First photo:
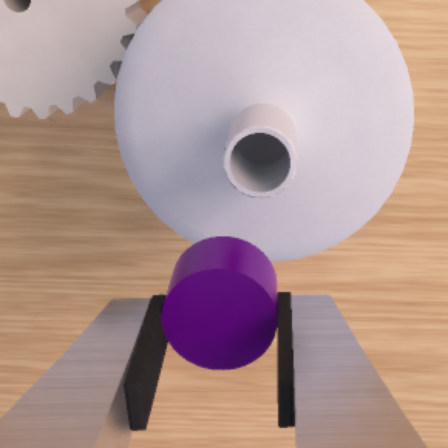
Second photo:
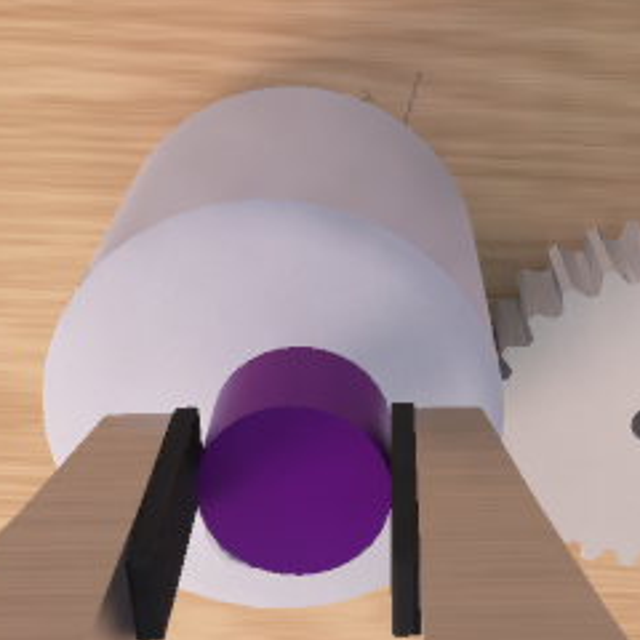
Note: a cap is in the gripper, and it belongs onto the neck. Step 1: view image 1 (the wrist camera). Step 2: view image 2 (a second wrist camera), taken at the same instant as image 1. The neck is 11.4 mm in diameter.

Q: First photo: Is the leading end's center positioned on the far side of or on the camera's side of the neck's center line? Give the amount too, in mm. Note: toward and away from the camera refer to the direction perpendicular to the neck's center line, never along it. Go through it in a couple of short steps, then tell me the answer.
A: The first photo: leading end at (224, 284), neck at (260, 163)
The second photo: leading end at (302, 426), neck at (259, 530)
Let g be the gap along the axis, d the offset away from the first photo's camera, and s the offset to the right in the first photo
s ≈ -2.7 mm
In the first photo it looks 18.7 mm out along the axis: 0.28 g + 0.96 d + 0.04 s = 18.7
In the second photo it looks -9.7 mm out along the axis: 0.54 g - 0.84 d + 0.01 s = -9.7
Solving: g = 8.6 mm, d = 17.1 mm
Answer: 17.1 mm to the far side

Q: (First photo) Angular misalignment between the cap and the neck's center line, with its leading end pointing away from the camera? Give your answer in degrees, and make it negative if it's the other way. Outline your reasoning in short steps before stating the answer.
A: Leading end at (224, 284)
10 mm back along its center line: (220, 315)
If it were straight, that would be at (219, 314)
The difference has a component of 0.4 px away from the camera
At about 6.26 px/mm, that's 0.4 / 6.26 = 0.1 mm
Its rear end leans asin(0.1 / 10) = 1° that way, so its leading end points towards the camera
Answer: -1
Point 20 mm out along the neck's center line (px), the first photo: (255, 207)
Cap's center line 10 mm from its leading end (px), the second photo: (295, 482)
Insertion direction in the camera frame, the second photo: [-0.02, -0.47, 0.88]
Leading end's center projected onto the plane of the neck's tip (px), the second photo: (306, 384)
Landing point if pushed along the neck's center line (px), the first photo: (228, 261)

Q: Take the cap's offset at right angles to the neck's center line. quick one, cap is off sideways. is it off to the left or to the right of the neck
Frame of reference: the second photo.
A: to the right

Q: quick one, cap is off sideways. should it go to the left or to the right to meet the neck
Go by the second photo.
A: to the left

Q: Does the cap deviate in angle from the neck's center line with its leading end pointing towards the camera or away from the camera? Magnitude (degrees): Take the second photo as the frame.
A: 0 deg

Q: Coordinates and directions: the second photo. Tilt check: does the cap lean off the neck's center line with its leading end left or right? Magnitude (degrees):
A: 1 deg right
